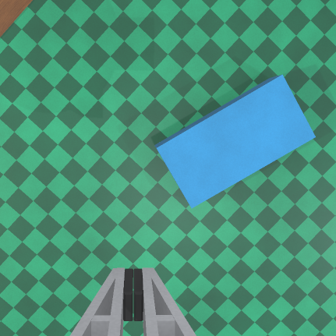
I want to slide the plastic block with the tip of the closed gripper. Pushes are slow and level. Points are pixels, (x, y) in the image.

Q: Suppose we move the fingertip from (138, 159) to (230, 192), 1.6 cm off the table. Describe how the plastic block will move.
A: It slides, and turns counterclockwise by about 30° (seen from above).
